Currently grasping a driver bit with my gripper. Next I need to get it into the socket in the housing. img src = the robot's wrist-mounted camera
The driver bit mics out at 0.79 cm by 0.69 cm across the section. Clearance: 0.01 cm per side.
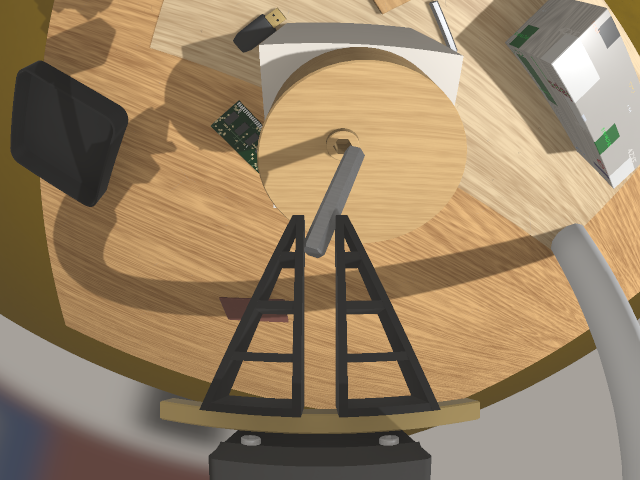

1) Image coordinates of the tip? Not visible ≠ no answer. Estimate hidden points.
(355, 152)

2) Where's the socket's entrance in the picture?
(342, 146)

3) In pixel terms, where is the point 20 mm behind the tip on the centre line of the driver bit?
(339, 190)

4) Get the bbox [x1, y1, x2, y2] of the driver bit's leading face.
[347, 145, 363, 158]

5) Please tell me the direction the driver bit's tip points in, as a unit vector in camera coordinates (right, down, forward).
[0.35, -0.82, 0.45]

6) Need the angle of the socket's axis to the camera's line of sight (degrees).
27

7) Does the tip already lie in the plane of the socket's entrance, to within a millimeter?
No

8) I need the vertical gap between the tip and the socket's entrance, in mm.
8

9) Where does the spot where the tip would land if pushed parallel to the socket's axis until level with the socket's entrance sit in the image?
(354, 142)

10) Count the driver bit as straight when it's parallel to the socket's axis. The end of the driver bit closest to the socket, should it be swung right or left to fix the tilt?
It should be swung left.

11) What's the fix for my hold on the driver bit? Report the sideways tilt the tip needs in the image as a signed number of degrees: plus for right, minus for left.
-22°

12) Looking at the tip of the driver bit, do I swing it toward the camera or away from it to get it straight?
Away

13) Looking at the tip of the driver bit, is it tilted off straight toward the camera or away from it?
Toward

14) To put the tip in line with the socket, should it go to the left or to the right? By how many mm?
5 mm left

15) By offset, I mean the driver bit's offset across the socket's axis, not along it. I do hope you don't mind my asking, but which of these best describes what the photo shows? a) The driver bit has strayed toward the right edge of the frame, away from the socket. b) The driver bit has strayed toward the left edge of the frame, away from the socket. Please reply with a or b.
a
